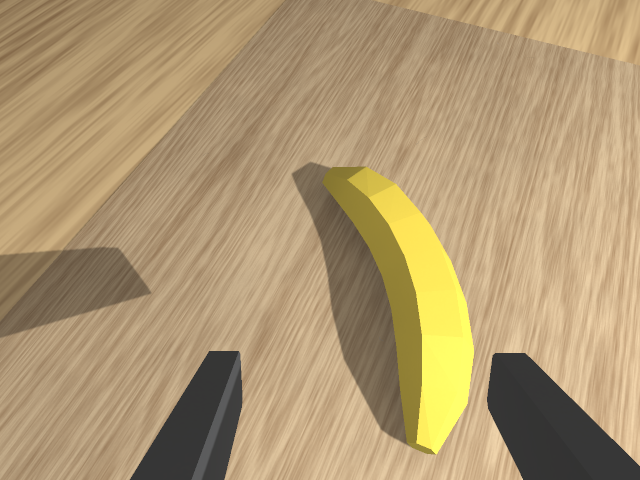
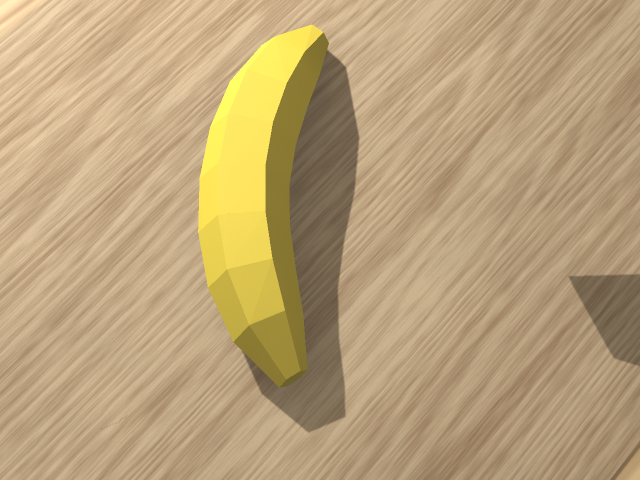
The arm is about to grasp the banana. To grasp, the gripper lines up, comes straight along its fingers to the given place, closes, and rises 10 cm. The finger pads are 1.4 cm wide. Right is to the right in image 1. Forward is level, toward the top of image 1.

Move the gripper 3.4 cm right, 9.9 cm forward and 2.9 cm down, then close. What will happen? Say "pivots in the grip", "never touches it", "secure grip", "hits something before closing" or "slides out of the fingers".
never touches it
